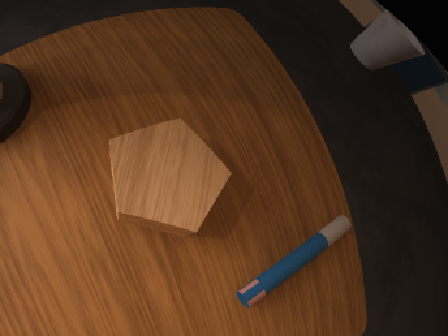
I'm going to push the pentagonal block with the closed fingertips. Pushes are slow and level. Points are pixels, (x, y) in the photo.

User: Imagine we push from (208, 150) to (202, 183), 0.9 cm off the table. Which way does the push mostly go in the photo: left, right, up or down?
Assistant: down

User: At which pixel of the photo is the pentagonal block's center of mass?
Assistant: (163, 179)

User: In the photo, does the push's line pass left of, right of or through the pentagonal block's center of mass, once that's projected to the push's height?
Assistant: Right of it

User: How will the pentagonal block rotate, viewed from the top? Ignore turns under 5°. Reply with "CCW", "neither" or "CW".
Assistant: CW
